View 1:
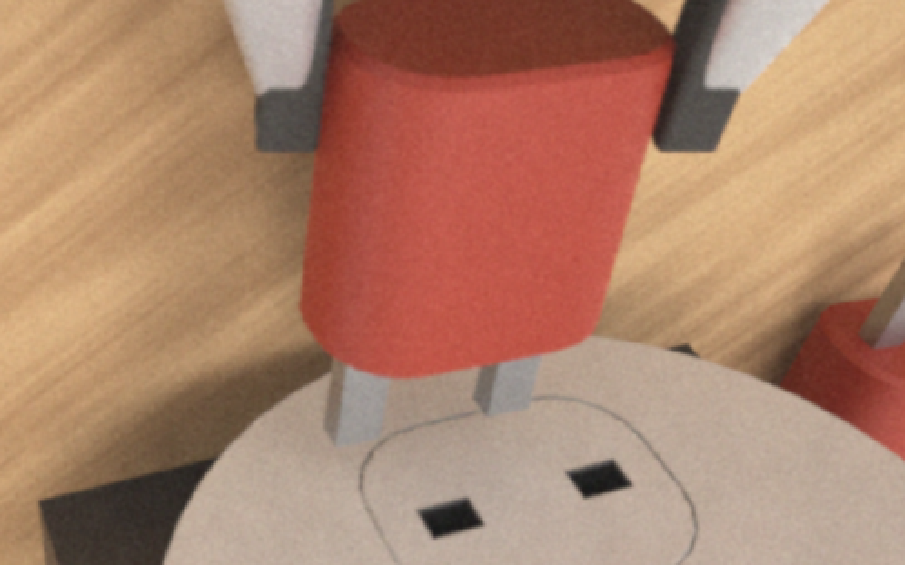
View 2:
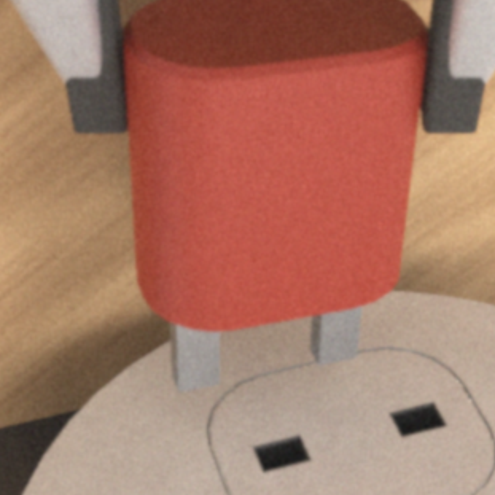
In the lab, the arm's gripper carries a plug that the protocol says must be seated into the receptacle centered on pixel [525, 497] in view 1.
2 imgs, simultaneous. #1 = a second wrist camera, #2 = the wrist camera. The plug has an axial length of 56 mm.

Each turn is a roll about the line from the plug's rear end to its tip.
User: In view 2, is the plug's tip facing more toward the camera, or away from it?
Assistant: Away

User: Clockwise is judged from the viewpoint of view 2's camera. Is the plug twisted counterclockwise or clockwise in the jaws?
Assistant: Counterclockwise

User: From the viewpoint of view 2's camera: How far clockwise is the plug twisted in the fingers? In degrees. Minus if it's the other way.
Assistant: -18
